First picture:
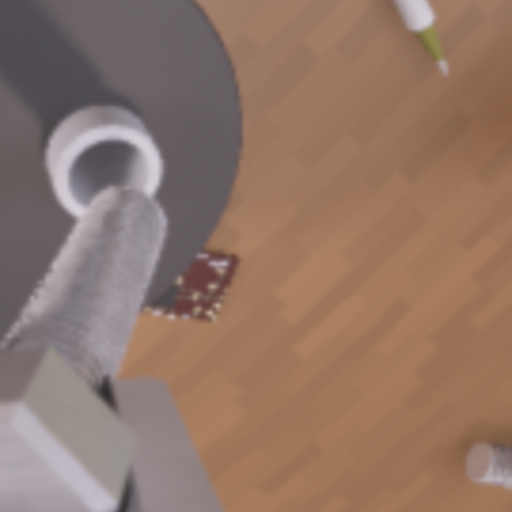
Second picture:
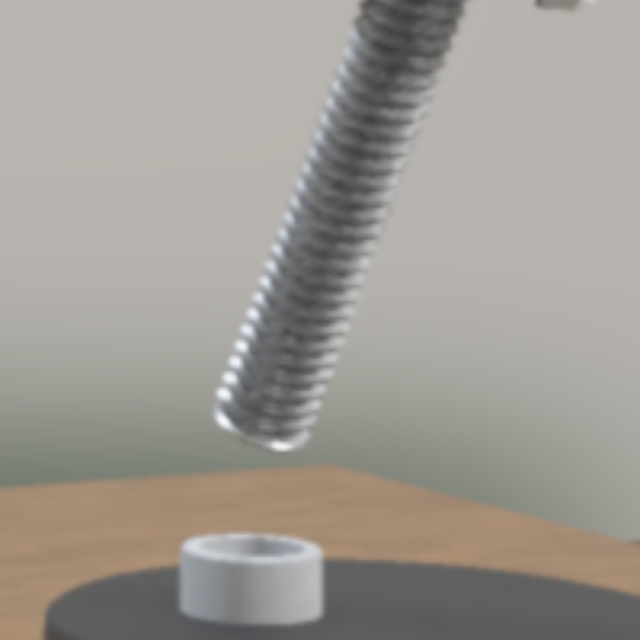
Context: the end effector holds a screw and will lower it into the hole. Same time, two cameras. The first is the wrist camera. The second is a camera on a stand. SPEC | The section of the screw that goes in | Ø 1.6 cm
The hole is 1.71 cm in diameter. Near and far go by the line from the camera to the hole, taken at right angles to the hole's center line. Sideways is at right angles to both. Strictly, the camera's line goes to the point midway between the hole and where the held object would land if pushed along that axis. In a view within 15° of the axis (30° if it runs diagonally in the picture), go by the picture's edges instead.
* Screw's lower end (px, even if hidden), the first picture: (125, 225)
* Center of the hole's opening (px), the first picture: (108, 176)
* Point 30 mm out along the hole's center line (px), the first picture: (142, 254)
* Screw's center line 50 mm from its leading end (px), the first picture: (76, 327)
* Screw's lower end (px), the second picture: (258, 427)
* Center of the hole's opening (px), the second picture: (251, 547)
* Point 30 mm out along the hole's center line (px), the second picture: (254, 357)
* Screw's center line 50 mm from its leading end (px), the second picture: (359, 151)
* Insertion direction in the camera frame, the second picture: [-0.02, 1.00, -0.03]
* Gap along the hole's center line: 19 mm
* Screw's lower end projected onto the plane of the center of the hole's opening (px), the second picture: (256, 547)
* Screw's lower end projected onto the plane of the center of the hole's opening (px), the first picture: (105, 177)

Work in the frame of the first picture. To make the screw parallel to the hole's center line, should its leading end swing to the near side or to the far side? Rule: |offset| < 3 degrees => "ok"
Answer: Near side

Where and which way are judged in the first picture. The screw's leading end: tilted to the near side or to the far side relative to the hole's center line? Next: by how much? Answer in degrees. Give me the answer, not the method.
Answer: Far side, 20.7 degrees

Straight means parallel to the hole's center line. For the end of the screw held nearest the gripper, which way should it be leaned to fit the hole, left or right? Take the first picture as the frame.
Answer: right
